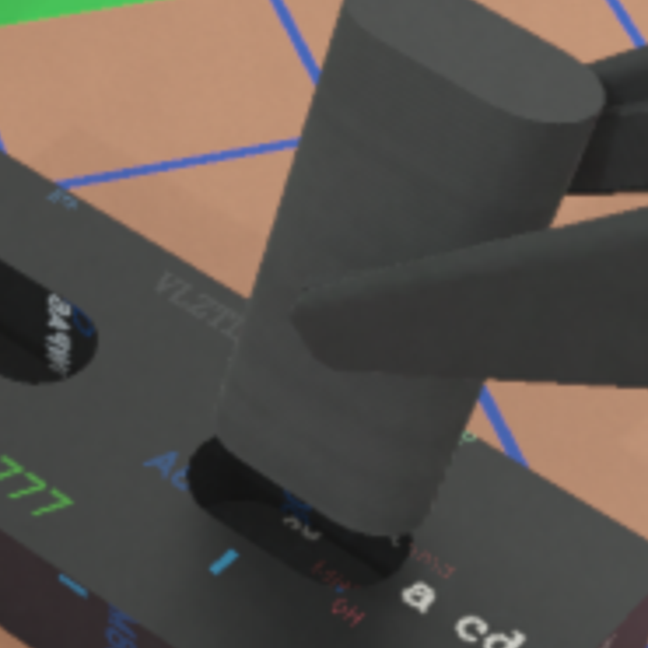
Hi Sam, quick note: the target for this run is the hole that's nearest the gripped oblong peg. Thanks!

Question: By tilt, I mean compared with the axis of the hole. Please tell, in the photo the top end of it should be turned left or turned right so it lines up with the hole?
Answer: left

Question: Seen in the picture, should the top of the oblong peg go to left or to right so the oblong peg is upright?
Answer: left

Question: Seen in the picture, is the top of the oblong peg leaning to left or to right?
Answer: right

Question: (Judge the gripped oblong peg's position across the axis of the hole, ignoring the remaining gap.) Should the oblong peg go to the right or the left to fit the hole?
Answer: It should go to the left.

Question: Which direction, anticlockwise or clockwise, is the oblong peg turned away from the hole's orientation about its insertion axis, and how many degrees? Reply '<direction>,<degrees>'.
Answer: anticlockwise,2

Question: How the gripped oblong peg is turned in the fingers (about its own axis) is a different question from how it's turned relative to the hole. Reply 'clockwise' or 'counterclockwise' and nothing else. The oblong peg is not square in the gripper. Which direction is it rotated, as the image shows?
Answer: clockwise

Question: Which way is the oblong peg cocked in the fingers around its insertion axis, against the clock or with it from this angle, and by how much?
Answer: With the clock, 8°

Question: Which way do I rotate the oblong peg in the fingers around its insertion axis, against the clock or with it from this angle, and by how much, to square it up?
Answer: Against the clock, 8°

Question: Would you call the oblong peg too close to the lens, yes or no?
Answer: No

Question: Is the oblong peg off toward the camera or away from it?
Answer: away

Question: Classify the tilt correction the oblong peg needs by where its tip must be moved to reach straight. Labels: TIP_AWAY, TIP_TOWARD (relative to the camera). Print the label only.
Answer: TIP_AWAY

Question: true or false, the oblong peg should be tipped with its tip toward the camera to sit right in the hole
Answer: false

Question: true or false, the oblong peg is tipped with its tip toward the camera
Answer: true
